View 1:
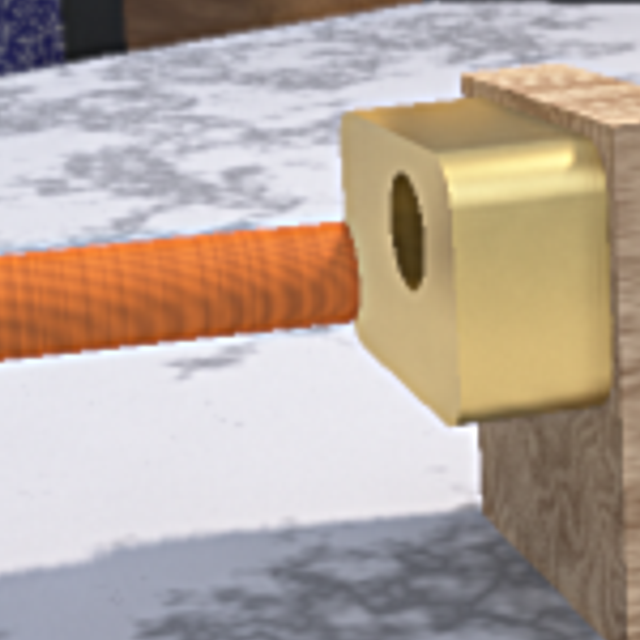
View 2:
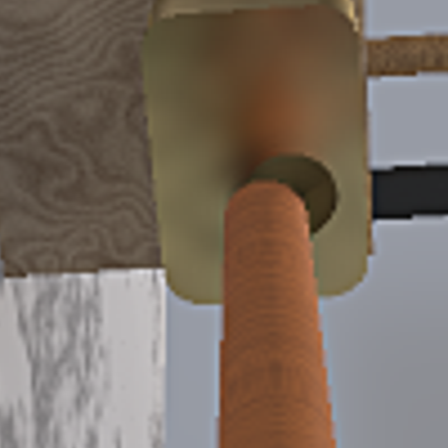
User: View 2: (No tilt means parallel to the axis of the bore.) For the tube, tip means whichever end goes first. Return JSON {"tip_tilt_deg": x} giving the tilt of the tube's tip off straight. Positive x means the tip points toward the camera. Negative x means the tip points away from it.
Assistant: {"tip_tilt_deg": -2}

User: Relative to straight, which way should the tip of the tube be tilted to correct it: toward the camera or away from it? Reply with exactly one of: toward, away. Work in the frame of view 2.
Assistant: toward

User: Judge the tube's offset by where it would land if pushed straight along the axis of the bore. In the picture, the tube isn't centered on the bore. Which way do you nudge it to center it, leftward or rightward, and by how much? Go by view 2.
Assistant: Rightward, 5.2 mm

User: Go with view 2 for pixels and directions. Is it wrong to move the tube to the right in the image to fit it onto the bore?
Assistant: No

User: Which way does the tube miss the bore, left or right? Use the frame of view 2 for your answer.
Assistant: left
